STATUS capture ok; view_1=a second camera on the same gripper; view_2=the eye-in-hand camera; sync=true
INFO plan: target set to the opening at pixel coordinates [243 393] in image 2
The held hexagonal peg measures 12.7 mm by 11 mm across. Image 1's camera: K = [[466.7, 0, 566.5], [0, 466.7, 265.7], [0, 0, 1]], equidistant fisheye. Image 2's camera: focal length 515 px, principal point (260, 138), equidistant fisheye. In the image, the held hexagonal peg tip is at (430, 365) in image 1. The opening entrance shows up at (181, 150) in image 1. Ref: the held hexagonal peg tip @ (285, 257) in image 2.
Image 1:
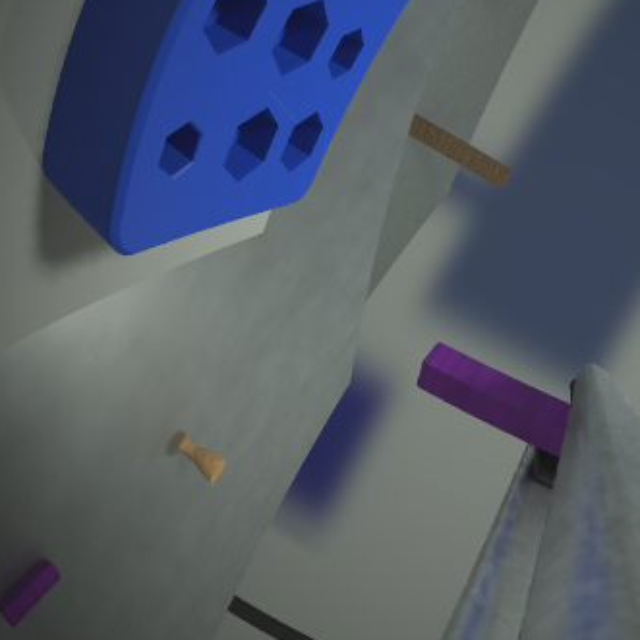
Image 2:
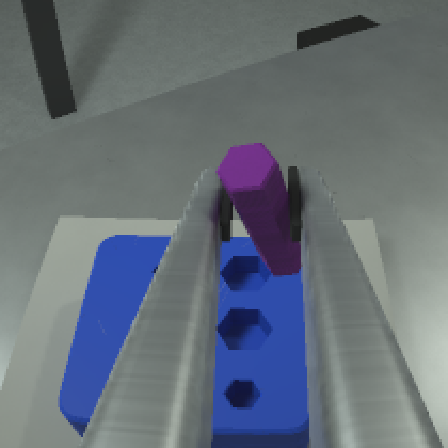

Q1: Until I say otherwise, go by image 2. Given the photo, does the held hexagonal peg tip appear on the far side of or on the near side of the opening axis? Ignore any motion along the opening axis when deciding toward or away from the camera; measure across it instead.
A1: Far side

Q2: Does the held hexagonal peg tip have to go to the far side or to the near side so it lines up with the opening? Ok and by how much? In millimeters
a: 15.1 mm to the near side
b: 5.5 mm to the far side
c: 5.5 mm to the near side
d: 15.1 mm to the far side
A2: c

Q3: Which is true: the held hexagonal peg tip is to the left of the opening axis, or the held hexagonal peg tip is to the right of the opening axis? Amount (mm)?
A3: 13.5 mm right

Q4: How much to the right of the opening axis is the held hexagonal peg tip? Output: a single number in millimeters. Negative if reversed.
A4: 13.5

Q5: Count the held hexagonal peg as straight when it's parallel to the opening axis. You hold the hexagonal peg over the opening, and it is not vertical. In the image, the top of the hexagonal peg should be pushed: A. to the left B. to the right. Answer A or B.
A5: B

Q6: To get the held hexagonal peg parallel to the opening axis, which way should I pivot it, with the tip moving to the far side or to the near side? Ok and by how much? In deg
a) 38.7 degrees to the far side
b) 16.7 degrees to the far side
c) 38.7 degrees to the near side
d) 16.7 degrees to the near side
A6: d

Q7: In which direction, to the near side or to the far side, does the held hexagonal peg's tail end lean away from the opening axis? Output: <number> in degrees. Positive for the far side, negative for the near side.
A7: -16.7

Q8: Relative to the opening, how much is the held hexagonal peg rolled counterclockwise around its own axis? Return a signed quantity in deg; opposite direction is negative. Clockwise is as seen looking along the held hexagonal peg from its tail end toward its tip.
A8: 0.0

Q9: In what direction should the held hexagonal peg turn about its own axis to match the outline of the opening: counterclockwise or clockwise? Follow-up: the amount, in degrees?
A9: 0.0 degrees
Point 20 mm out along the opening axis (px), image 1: (235, 190)
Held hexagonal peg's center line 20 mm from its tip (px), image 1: (510, 405)
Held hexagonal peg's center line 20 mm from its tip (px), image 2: (271, 225)
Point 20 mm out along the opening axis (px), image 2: (241, 370)
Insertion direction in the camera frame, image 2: [0.00, 0.80, 0.60]
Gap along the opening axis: 76.9 mm
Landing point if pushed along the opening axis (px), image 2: (277, 380)
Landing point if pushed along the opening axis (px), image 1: (181, 198)

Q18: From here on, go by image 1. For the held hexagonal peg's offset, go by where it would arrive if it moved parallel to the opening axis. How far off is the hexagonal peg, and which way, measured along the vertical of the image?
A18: 9.2 mm toward the bottom

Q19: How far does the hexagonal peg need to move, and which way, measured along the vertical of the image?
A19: 9.2 mm toward the top
